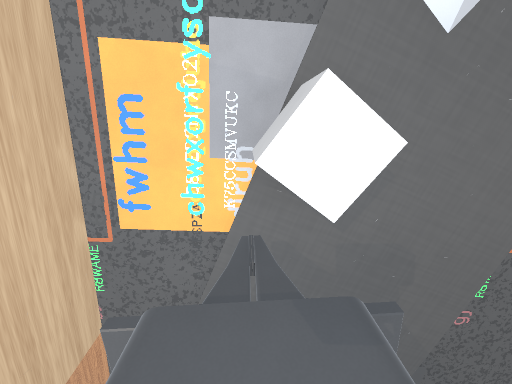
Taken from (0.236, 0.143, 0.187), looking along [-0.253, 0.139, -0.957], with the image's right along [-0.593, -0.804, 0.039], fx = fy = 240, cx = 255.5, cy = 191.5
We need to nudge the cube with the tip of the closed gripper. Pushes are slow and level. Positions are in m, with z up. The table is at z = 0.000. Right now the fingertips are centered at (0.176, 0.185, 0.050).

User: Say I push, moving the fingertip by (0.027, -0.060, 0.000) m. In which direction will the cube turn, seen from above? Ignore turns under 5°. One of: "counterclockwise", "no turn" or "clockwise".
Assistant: clockwise

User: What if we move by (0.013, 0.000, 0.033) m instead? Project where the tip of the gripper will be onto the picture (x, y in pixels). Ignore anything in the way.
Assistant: (236, 253)

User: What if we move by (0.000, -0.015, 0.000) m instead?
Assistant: (270, 227)

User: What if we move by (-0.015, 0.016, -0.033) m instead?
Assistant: (245, 245)

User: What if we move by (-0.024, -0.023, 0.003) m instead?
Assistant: (302, 249)

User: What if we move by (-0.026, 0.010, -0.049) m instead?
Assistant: (258, 241)

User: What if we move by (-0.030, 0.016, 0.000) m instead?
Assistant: (258, 285)
